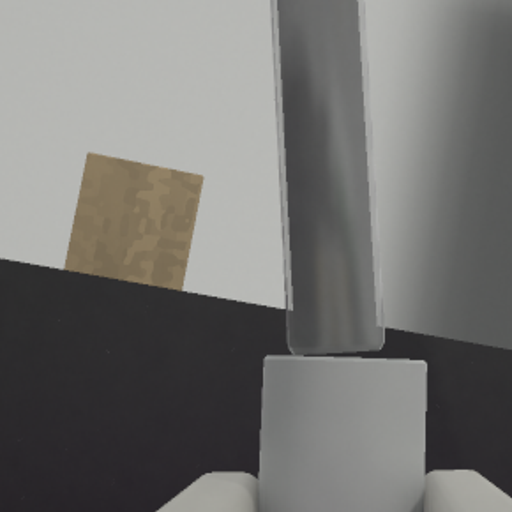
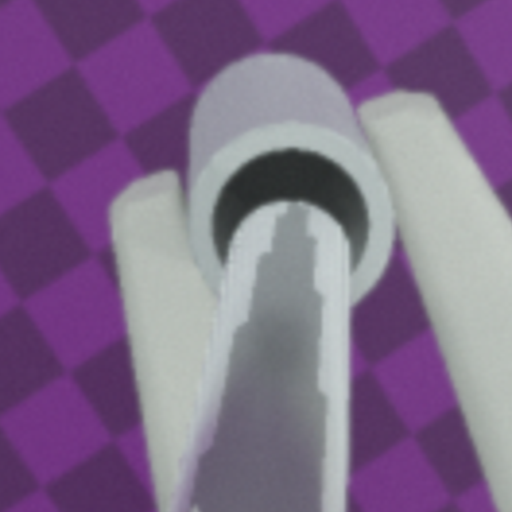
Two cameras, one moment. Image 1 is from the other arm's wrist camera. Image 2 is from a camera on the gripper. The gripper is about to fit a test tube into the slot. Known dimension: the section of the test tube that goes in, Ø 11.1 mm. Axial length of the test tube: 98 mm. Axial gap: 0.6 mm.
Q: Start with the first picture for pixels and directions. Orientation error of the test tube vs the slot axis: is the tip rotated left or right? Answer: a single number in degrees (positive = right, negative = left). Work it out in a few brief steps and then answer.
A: Tip at (336, 352)
30 mm back along its center line: (322, 91)
If it were straight, that would be at (345, 93)
The difference has a component of 22.8 px left
At about 8.61 px/mm, that's 22.8 / 8.61 = 2.6 mm
Its rear end leans asin(2.6 / 30) = 5° that way, so its tip points right
So: 5

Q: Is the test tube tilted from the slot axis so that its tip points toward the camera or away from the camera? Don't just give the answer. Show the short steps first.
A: Tip at (336, 352)
30 mm back along its center line: (322, 91)
If it were straight, that would be at (345, 93)
The difference has a component of 2.3 px toward the camera
At about 2.38 px/mm, that's 2.3 / 2.38 = 1.0 mm
Its rear end leans asin(1.0 / 30) = 2° that way, so its tip points away from the camera
So: away
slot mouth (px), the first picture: (345, 358)
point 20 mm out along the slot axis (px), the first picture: (350, 187)
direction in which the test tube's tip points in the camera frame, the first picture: [0.06, 0.99, -0.09]
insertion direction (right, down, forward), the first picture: [-0.03, 0.99, -0.12]
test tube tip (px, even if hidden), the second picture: (289, 257)
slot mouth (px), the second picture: (290, 226)
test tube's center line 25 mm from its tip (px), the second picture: (279, 345)
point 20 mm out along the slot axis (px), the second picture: (300, 275)
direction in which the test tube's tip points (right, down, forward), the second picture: [0.05, -0.21, 0.98]
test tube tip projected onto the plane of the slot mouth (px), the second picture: (289, 256)
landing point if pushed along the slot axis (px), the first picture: (336, 357)
